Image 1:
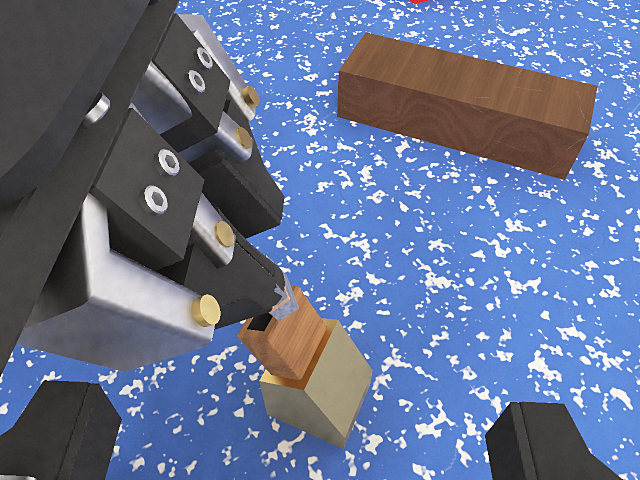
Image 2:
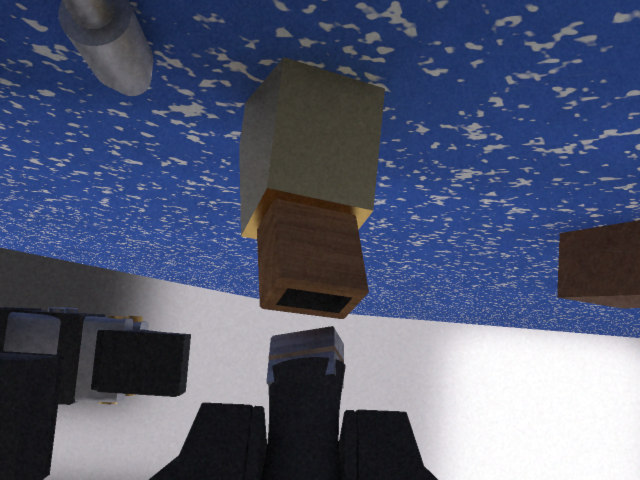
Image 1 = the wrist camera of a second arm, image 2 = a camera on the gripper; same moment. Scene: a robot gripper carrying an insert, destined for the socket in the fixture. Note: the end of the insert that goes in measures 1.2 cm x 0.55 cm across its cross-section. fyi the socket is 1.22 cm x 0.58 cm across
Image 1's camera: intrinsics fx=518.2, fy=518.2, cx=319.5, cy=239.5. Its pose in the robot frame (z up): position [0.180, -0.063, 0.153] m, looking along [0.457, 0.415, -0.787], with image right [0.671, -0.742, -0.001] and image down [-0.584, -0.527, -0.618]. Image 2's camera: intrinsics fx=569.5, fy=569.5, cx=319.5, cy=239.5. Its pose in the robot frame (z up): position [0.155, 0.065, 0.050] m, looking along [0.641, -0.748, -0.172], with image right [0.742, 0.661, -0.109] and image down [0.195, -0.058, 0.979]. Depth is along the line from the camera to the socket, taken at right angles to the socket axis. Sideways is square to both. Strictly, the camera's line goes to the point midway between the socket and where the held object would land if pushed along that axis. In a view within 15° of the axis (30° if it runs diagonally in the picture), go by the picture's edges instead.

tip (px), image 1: [283, 298]
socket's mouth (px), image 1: [267, 309]
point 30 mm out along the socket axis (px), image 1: [197, 222]
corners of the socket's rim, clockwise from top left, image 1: [270, 290], [287, 291], [264, 331], [246, 329]
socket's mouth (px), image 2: [314, 301]
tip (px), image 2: [307, 338]
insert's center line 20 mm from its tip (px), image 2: [302, 449]
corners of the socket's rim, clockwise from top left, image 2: [287, 288], [353, 297], [338, 313], [275, 304]
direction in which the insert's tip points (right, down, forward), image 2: [0.03, -0.76, 0.65]
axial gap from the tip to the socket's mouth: 3.6 mm
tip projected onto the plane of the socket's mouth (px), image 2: [305, 320]
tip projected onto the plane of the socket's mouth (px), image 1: [291, 307]
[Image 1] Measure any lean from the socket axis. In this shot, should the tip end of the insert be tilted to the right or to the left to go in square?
It should be tilted to the left.
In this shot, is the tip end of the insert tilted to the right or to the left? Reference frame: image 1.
It's tilted to the right.
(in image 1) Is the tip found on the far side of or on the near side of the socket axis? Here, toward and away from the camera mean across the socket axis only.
near side
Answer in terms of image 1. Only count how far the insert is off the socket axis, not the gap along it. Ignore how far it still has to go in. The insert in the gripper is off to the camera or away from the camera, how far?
To the camera, 5.0 mm.
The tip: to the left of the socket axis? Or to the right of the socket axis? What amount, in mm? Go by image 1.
right, 4.8 mm
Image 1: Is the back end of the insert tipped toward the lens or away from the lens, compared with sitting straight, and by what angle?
Toward the lens, 3°
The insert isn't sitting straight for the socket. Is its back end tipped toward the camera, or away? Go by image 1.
Toward
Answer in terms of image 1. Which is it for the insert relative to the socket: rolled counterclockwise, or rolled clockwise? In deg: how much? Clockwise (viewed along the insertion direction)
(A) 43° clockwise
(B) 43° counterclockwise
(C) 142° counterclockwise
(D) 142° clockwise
B
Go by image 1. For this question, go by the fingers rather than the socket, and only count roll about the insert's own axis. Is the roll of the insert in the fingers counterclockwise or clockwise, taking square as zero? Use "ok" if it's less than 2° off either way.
counterclockwise
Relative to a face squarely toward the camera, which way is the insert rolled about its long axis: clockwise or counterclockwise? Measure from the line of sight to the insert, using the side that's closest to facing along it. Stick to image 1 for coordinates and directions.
clockwise
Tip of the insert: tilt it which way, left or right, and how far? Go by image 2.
7° to the left
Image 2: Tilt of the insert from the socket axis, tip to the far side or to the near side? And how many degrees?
far side, 5°
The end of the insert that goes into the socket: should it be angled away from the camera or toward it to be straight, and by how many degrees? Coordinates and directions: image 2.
Toward the camera, 5°
